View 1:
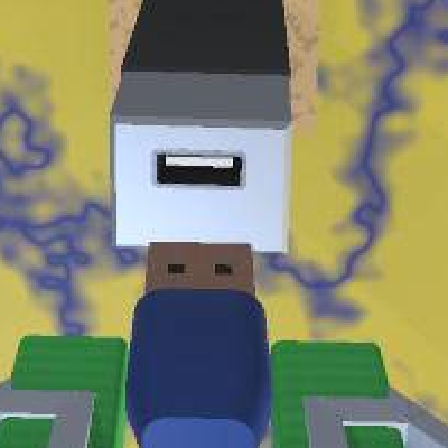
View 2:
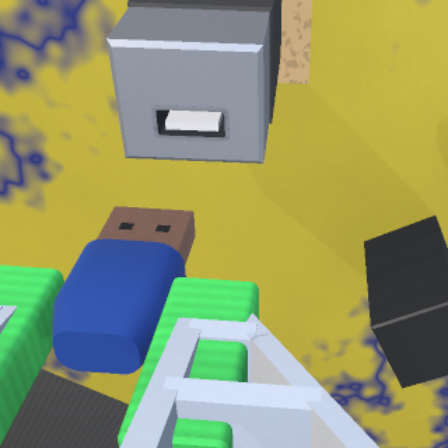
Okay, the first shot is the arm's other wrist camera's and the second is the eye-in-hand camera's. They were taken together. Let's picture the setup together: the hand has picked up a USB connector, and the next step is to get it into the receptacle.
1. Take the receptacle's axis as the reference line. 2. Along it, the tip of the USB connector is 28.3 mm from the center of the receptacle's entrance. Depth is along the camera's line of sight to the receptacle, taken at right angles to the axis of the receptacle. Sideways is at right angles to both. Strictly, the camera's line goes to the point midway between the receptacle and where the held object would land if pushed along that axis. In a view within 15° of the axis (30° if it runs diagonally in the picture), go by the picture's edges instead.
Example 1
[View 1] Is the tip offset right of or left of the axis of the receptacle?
right
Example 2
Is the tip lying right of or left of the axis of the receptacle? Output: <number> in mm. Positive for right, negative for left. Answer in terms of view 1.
1.2
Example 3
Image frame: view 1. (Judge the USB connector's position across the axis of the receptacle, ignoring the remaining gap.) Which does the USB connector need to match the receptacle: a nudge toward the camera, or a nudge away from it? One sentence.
It needs a nudge away from the camera.
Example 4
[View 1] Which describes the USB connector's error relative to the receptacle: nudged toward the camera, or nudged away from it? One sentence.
It's nudged toward the camera.
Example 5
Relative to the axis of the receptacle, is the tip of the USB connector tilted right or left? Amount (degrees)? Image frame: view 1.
left, 2 degrees
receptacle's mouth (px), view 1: x=198, y=169
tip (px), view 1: x=200, y=258
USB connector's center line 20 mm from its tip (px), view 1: x=198, y=370
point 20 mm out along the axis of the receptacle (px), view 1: x=191, y=241
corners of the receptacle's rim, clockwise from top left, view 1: x=156, y=153, x=241, y=156, x=240, y=186, x=156, y=183
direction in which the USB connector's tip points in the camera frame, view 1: [0.04, -0.30, 0.95]
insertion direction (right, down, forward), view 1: [0.08, -0.27, 0.96]
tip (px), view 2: x=155, y=221
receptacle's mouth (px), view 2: x=190, y=123
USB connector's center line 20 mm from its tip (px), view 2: x=120, y=300
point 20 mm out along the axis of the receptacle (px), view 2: x=172, y=178
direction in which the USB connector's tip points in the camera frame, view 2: [0.08, -0.67, 0.74]
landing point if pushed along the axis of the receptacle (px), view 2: x=184, y=137
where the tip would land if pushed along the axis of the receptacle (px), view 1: x=208, y=153
